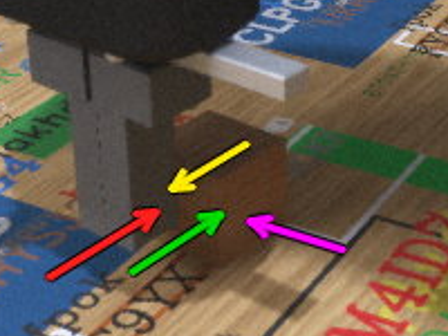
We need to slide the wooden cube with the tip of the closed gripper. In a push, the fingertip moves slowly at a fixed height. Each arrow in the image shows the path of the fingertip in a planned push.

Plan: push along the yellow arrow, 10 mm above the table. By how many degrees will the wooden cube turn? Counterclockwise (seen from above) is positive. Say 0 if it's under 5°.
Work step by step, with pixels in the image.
The push goes from (246, 144) to (172, 188).
In the image, it goes mostly left.
The center of mass is at (215, 187). Projected to the push's height, it's at (215, 199).
The push's line passes above the center of mass.
Pushing left, above the center of mass, turns it counterclockwise.
Answer: 38
